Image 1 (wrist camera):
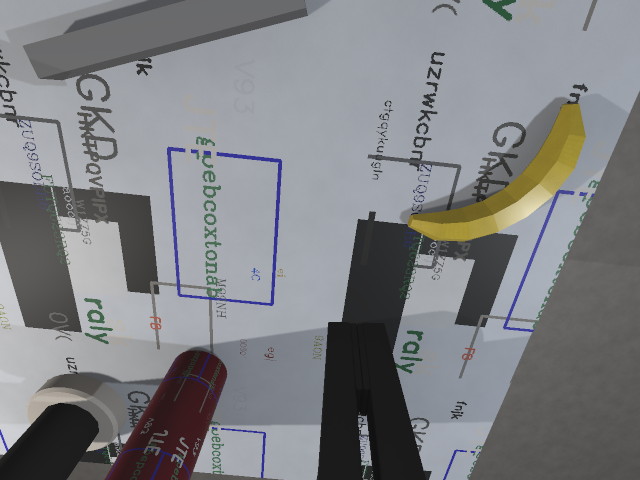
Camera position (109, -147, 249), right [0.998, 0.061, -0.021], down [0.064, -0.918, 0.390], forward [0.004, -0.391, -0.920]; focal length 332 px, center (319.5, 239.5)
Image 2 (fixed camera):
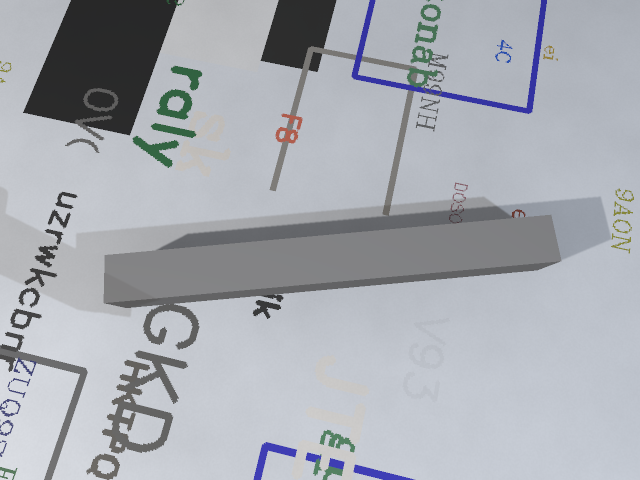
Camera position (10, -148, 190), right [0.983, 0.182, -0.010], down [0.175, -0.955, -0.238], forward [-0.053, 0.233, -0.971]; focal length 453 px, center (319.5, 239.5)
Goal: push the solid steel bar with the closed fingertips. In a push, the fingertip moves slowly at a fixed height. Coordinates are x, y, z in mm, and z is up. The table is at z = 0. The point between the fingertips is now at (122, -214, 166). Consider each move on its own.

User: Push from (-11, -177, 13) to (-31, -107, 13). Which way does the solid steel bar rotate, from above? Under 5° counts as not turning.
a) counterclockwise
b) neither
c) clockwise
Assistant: c

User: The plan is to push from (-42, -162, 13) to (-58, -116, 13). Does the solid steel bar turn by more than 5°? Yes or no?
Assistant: Yes

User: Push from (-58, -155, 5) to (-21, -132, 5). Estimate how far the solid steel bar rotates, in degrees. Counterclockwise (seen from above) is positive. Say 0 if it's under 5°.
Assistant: 0

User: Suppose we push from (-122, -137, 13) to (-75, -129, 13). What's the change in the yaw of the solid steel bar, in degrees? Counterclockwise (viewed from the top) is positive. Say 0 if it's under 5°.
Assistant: 0

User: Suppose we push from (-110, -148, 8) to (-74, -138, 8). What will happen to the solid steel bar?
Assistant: It slides along with almost no turn.

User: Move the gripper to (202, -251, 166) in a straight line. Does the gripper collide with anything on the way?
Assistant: No.

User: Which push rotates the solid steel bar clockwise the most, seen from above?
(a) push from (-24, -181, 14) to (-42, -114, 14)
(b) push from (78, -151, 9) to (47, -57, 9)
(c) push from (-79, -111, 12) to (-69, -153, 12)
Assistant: (a)
